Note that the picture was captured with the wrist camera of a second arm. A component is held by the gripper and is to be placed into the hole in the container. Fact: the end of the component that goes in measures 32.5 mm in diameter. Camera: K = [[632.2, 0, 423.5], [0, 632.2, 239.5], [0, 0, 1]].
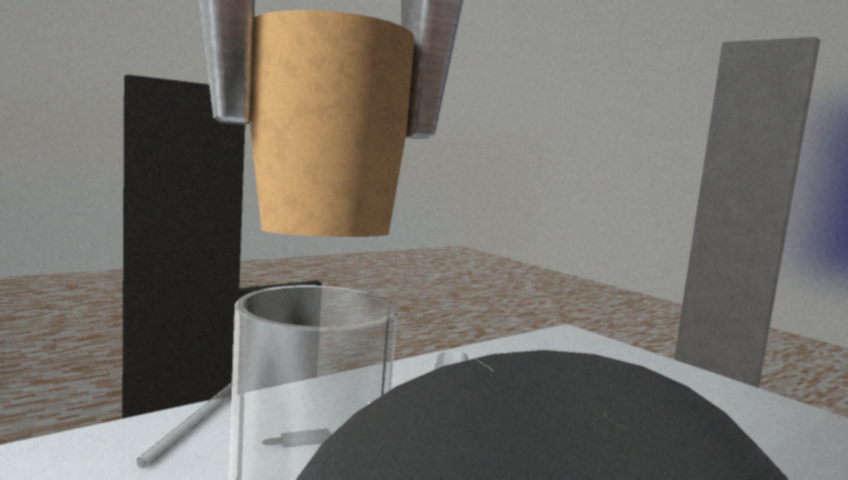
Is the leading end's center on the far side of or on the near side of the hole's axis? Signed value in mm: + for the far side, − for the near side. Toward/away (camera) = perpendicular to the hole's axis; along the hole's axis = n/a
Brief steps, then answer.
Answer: Leading end at (326, 231), hole at (318, 304)
Gap along the axis ≈ 17.9 mm
Pushed straight in, it lands at (321, 311)
Its miss has a component of 6.9 px to the near side
Scale that way ≈ 1.24 px/mm
Offset = 6.9 / 1.24 = 5.6 mm
Final answer: -5.6

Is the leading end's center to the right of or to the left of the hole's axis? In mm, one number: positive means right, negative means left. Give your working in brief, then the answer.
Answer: Leading end at (326, 231), hole at (318, 304)
Gap along the axis ≈ 17.9 mm
Pushed straight in, it lands at (321, 311)
Its miss has a component of 3.8 px right
Scale that way ≈ 4.52 px/mm
Offset = 3.8 / 4.52 = 0.8 mm
Final answer: +0.8

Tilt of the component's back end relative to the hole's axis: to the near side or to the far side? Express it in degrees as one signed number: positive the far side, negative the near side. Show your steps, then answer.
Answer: If it were straight, the component would be seen about 81° from end-on
It's seen about 86° from end-on
Its back end leans 86 - 81 = 5° to the far side, so its leading end points to the near side
Final answer: +5

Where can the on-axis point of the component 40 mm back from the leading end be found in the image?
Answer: (332, 41)

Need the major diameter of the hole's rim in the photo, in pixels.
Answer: 147 px

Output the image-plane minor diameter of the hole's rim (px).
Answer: 40 px

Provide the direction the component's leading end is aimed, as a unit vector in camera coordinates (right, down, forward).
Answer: [-0.05, 1.00, 0.08]

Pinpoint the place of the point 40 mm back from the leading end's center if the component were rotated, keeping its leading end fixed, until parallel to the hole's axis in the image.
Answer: (337, 39)
